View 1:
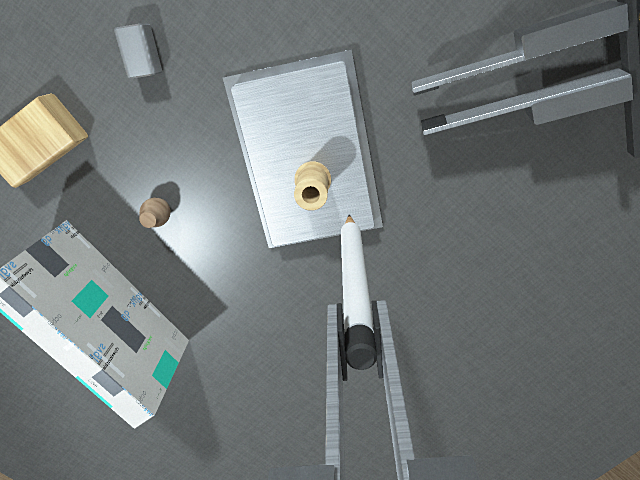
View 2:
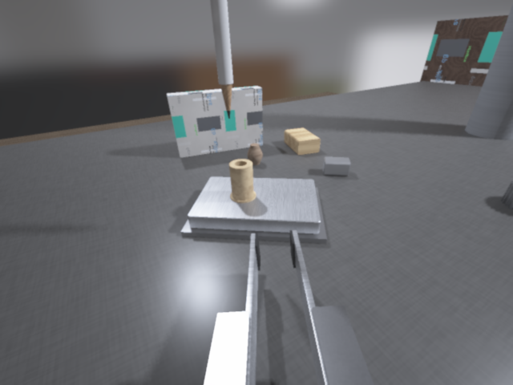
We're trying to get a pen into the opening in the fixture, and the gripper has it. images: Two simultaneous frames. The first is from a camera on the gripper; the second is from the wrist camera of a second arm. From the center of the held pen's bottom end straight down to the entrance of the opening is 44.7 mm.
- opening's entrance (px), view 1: (310, 194)
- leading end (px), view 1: (349, 215)
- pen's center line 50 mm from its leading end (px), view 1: (352, 254)
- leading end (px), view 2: (229, 118)
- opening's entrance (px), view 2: (240, 163)
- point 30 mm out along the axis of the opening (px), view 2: (238, 129)
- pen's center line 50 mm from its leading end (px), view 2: (221, 34)
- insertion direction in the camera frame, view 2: [0.03, 0.85, 0.53]
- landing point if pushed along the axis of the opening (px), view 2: (234, 174)
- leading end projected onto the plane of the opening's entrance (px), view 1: (347, 189)

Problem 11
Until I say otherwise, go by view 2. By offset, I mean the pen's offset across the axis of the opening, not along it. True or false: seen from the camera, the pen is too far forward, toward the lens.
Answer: True

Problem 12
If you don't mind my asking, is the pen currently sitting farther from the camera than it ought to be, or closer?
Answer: closer

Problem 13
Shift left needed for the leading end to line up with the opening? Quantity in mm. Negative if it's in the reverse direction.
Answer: -6

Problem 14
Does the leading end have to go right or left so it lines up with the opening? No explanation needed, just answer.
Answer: right
